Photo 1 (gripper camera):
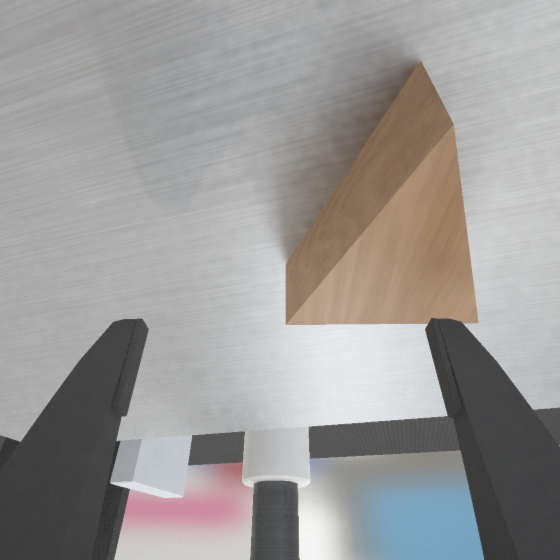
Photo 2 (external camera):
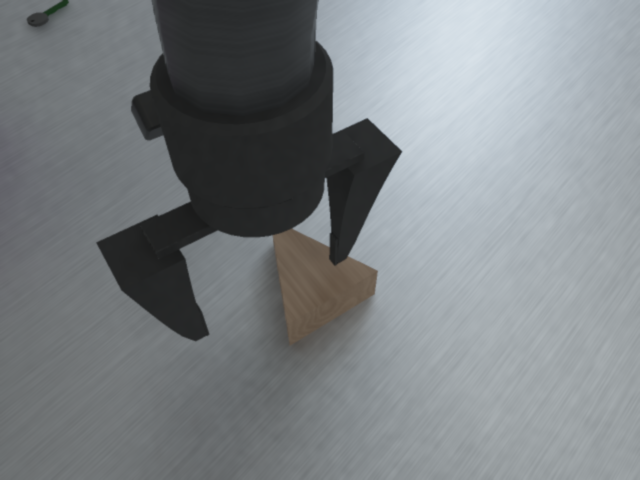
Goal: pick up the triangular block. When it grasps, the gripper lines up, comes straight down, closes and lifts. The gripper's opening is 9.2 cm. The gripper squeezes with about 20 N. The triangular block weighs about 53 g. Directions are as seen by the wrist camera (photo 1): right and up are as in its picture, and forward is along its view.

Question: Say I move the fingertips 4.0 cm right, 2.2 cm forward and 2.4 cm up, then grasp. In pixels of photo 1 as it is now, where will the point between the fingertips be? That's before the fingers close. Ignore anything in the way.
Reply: (387, 254)

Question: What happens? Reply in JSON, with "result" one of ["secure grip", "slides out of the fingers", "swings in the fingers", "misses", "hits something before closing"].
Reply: {"result": "secure grip"}

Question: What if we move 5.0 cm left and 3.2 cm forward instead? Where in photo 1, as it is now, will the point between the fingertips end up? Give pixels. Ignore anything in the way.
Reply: (164, 314)

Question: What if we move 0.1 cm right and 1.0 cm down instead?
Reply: (288, 352)
